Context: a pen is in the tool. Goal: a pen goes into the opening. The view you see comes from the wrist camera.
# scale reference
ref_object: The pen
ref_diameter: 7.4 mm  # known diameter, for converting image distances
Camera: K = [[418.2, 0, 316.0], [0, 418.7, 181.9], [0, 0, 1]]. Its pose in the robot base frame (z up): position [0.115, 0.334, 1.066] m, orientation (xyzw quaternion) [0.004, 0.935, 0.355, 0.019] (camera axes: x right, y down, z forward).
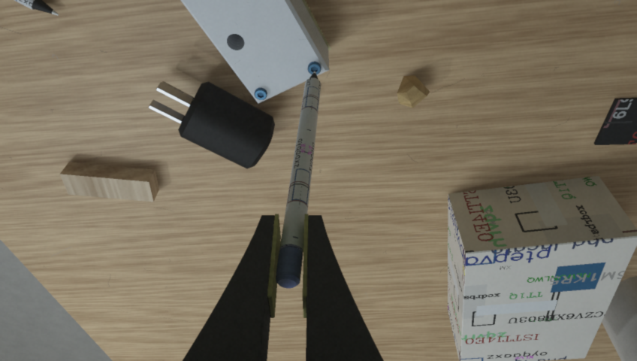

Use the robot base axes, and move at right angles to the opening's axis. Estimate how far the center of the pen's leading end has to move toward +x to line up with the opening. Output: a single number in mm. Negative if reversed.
+37
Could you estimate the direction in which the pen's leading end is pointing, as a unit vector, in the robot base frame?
[-0.04, -0.08, -1.00]
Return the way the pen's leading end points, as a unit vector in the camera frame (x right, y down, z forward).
[0.07, -0.72, 0.69]
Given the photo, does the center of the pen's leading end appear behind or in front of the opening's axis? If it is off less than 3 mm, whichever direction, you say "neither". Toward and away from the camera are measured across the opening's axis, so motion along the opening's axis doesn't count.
Behind
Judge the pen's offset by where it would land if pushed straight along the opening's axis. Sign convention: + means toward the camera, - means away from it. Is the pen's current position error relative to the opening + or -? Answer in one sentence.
The error is -.
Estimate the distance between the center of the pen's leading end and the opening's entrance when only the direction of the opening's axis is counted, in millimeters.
7 mm
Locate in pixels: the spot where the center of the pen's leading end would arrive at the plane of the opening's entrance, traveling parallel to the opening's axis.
(314, 63)
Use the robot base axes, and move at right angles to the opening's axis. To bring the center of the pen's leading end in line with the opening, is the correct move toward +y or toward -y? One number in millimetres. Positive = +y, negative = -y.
-12
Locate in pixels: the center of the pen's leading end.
(314, 71)
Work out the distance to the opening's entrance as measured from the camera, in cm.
21.1 cm
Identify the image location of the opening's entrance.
(235, 42)
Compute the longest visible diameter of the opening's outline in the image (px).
18 px
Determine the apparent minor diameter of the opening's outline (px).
16 px
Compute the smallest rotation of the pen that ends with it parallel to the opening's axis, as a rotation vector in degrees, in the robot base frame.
[1, -4, 0]
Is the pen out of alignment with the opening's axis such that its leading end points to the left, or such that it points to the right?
Right
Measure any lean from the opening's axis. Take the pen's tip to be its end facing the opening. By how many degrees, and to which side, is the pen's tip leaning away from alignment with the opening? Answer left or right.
4 degrees, right
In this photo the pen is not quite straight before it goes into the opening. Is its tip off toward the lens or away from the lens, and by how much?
Toward the lens, 2°
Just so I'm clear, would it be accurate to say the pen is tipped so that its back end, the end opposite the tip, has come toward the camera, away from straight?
No
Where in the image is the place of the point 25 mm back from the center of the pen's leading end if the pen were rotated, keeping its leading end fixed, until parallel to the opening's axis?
(314, 102)
